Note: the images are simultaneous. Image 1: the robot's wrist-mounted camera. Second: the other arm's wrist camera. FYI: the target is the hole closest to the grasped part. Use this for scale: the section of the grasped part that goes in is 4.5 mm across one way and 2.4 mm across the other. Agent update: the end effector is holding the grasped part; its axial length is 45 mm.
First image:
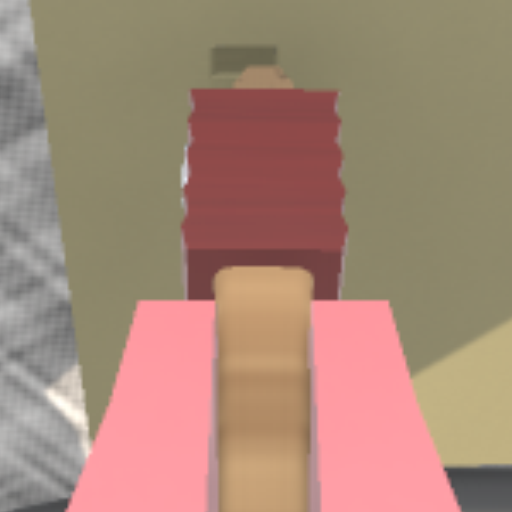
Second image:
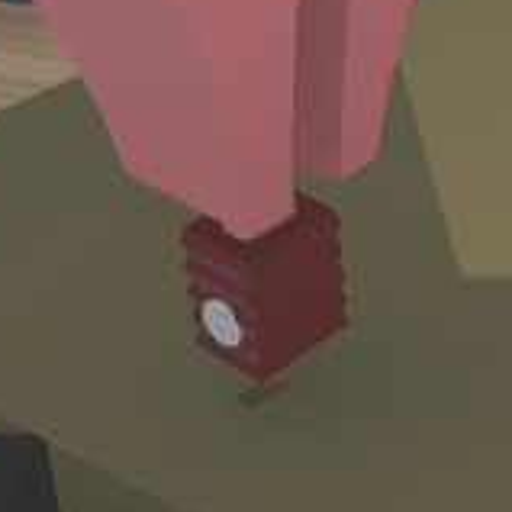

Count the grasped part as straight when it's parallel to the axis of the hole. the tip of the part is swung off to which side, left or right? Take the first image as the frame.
right
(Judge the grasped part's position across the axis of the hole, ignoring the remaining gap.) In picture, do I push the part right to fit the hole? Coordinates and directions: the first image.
No
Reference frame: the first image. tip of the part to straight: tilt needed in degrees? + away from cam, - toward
+7°
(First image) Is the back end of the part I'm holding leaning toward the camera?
No.
